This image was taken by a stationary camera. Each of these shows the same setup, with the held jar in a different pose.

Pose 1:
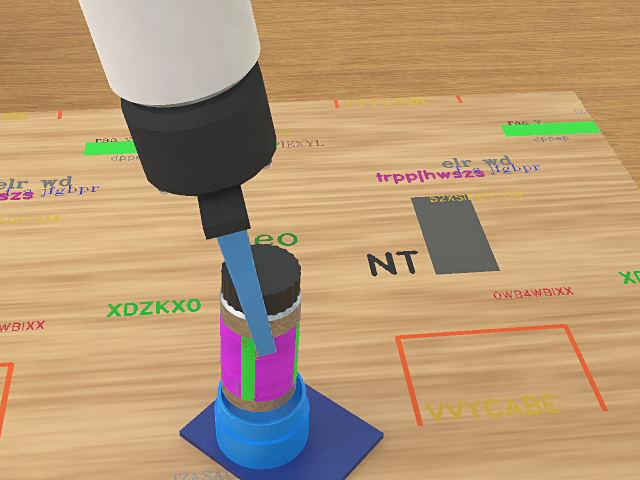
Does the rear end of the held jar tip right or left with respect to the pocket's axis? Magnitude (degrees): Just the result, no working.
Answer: 2° right
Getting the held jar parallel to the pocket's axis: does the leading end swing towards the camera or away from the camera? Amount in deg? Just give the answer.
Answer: 1° away
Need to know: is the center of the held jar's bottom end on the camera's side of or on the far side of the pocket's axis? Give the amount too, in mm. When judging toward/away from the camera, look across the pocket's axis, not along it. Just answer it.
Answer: 4.3 mm to the camera's side
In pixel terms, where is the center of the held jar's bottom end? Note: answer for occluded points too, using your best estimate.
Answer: x=258, y=385
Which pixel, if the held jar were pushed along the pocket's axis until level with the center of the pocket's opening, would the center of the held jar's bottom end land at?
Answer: x=259, y=396

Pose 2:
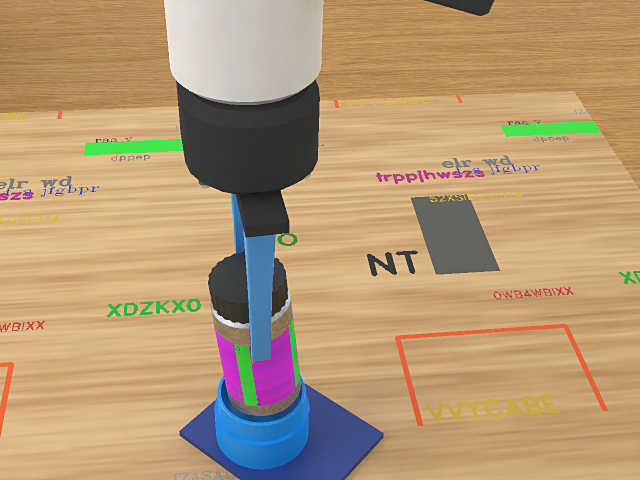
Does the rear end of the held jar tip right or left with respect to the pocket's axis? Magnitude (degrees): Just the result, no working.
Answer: 5° left
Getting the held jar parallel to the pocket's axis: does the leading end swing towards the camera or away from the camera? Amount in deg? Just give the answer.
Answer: 1° away
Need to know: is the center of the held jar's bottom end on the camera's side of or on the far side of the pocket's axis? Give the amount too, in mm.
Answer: 1.3 mm to the camera's side
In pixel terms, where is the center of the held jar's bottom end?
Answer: x=264, y=389
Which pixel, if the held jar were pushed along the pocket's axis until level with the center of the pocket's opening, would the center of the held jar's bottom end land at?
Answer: x=264, y=391

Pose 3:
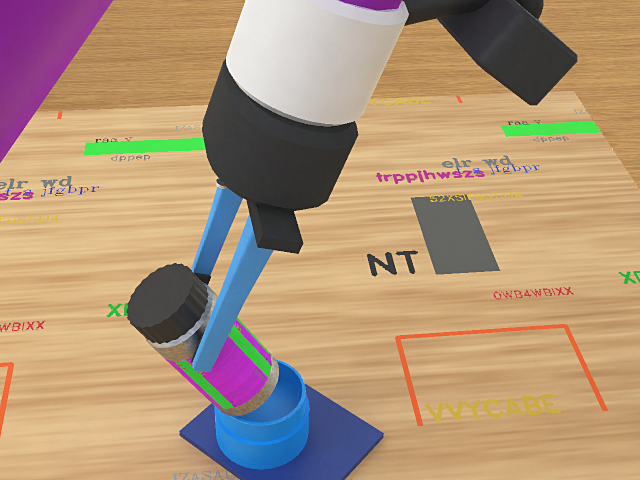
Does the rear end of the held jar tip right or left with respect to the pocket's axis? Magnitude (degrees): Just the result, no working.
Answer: 30° left
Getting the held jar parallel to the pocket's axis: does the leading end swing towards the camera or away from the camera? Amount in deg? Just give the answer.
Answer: 3° towards
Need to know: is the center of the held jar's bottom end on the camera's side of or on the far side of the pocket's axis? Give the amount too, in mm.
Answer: 3.6 mm to the camera's side
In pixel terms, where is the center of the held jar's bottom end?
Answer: x=248, y=385
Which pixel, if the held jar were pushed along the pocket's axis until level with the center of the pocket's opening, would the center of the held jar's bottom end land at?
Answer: x=249, y=396

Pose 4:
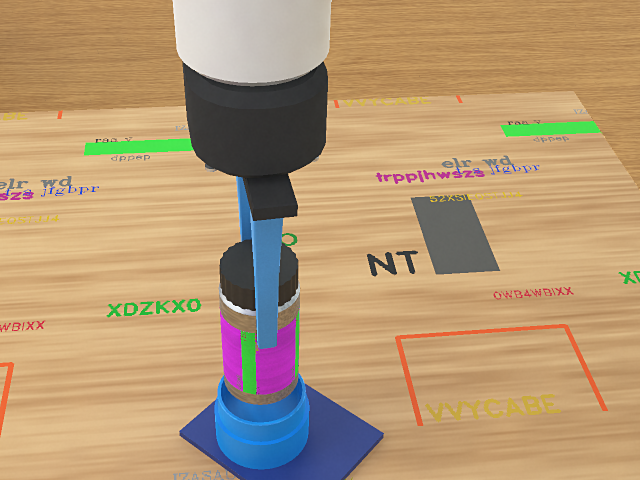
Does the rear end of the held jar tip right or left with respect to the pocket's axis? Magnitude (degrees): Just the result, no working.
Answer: 0°
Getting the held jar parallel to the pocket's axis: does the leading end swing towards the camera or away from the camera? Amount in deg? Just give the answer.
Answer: 0°
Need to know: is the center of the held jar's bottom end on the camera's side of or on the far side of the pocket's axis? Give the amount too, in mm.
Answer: 0.0 mm
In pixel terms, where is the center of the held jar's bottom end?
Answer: x=261, y=378
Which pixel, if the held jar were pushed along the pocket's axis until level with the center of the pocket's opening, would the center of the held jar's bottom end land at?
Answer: x=261, y=389

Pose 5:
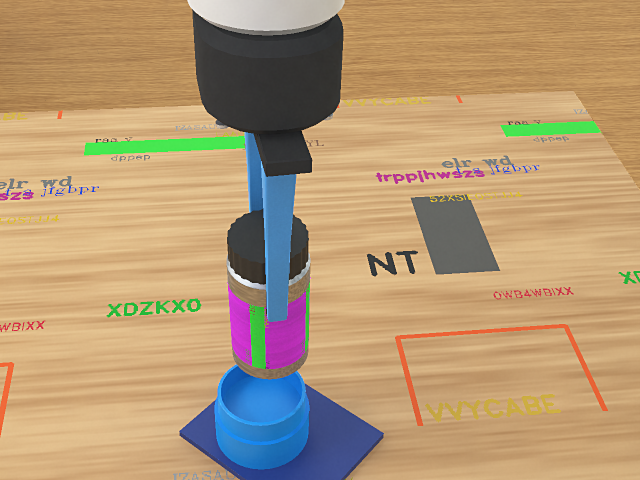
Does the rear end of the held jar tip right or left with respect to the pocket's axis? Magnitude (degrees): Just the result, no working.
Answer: 0°
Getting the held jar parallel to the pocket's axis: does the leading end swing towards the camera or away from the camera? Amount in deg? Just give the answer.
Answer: 2° towards
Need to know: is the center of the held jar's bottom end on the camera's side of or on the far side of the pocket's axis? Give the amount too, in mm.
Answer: 0.9 mm to the far side
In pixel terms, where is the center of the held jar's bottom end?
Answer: x=270, y=352
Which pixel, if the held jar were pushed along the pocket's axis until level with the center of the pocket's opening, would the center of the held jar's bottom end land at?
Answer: x=270, y=388
